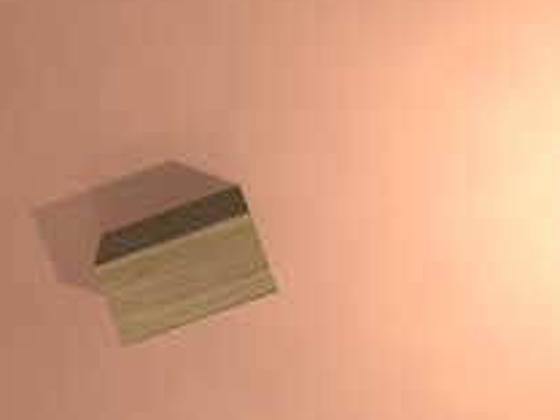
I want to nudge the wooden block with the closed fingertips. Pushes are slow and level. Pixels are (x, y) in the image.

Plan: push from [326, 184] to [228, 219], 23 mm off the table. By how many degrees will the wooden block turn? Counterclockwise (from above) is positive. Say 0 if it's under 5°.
20
